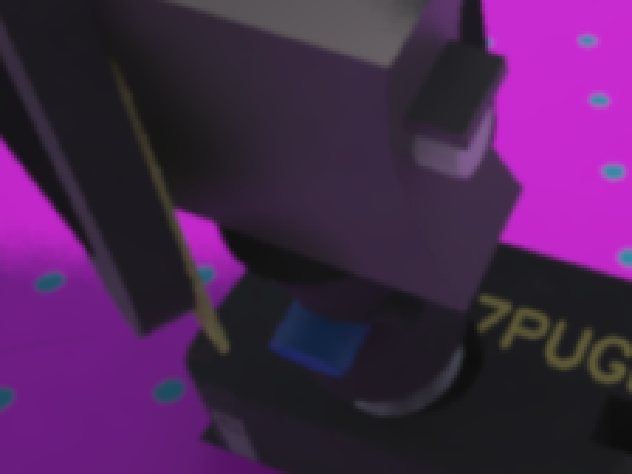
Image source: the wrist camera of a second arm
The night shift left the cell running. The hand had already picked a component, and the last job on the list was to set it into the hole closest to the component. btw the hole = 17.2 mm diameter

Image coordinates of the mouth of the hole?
(419, 356)

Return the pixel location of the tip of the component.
(399, 354)

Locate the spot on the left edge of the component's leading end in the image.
(339, 372)

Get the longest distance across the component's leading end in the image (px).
125 px

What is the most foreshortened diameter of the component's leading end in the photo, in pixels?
110 px

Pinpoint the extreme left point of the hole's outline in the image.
(355, 373)

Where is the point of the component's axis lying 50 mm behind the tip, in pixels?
(303, 150)

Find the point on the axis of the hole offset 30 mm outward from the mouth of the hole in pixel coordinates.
(387, 206)

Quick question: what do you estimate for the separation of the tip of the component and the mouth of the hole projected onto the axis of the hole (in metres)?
0.0017 m

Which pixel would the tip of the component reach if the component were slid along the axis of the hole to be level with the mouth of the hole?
(401, 361)

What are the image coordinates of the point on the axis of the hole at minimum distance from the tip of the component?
(418, 348)

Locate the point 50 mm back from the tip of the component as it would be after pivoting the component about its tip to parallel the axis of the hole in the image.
(331, 67)

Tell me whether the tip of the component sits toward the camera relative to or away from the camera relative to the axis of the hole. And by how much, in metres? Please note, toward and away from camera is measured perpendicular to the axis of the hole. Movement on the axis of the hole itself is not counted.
toward, 0.0001 m

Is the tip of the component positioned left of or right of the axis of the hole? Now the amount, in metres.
left, 0.0025 m

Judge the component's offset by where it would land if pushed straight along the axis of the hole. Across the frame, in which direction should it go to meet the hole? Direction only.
right

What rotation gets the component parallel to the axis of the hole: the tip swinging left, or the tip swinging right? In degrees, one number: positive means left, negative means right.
5

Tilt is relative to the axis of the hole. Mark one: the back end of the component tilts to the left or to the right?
left

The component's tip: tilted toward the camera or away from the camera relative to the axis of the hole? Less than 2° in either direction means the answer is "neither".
away
